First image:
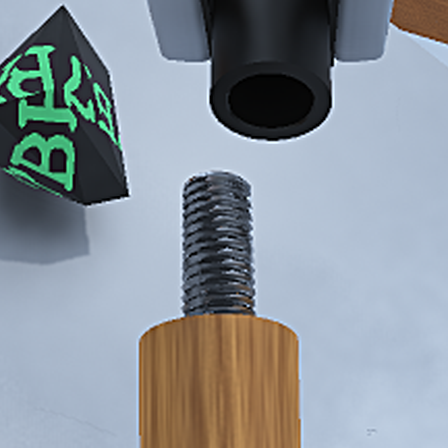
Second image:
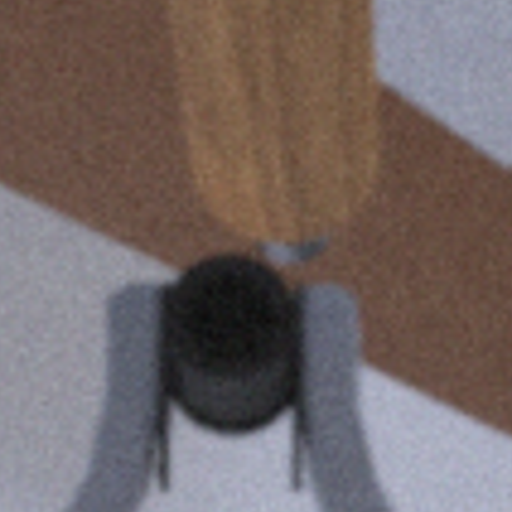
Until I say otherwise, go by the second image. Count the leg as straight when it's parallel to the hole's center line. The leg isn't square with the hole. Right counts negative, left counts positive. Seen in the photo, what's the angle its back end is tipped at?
2°
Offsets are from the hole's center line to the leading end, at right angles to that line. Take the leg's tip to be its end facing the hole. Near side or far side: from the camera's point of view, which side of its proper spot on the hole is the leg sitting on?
Far side
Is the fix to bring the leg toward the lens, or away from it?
Toward the lens, 9.0 mm.
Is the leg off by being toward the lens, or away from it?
Away from the lens, 9.0 mm.
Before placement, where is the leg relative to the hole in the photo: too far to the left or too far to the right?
It's too far to the right.
